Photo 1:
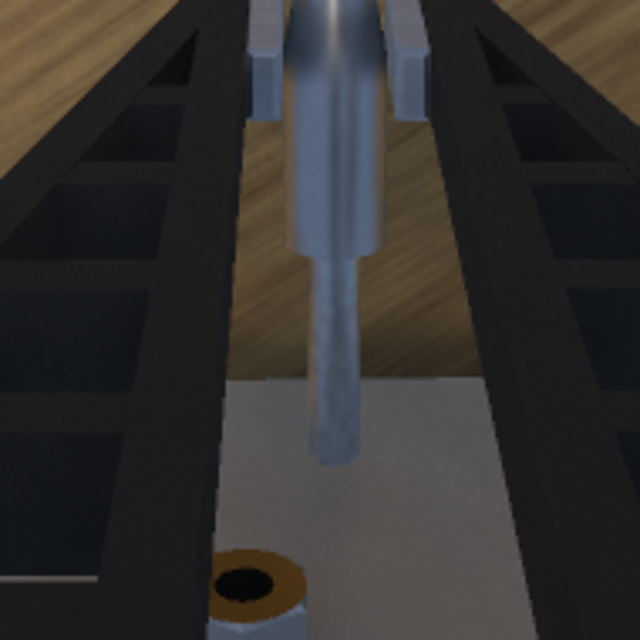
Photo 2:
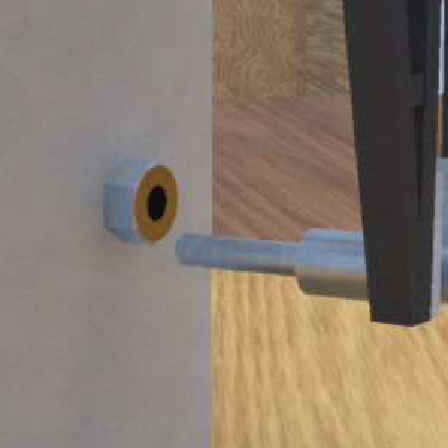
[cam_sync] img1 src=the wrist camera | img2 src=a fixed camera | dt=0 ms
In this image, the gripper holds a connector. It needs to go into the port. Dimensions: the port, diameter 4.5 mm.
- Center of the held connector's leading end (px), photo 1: [334, 457]
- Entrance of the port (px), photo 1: [243, 585]
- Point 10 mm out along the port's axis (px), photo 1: [242, 462]
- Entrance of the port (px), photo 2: [156, 203]
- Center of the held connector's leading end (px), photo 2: [181, 248]
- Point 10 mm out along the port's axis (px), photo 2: [224, 210]
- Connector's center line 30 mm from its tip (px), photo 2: [404, 270]
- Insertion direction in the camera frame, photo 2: [-0.86, -0.08, 0.50]
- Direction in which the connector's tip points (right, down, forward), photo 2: [-0.86, -0.06, 0.51]
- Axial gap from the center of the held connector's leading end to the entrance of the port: 8 mm
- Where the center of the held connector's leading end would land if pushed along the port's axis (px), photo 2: [124, 241]
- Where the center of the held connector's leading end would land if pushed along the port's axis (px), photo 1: [334, 555]

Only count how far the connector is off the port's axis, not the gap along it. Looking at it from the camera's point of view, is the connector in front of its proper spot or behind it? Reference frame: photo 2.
front

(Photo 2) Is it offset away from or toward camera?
Toward

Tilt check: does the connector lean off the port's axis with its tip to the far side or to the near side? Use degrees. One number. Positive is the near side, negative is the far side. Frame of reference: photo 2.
0
